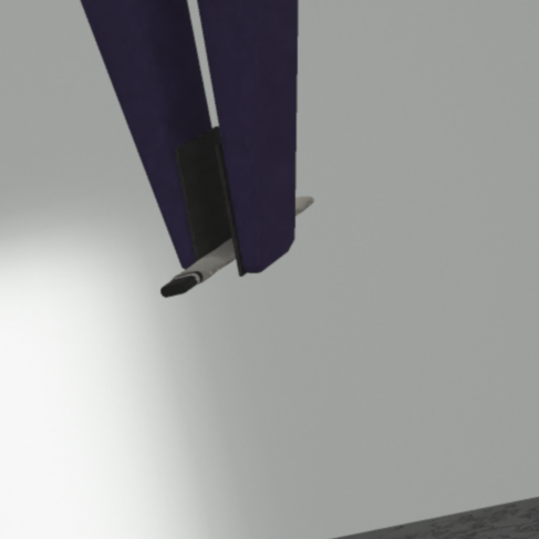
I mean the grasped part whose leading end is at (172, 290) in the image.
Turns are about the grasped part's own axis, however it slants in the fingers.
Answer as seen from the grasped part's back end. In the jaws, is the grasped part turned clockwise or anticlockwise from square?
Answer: Clockwise

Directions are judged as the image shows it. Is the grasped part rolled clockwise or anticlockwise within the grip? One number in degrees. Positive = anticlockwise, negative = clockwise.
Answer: 11

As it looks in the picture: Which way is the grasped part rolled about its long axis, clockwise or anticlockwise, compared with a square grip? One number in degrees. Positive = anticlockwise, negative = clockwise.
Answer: 11

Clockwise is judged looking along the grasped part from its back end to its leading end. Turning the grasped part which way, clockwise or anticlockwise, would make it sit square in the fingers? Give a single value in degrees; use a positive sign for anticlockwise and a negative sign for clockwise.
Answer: 11
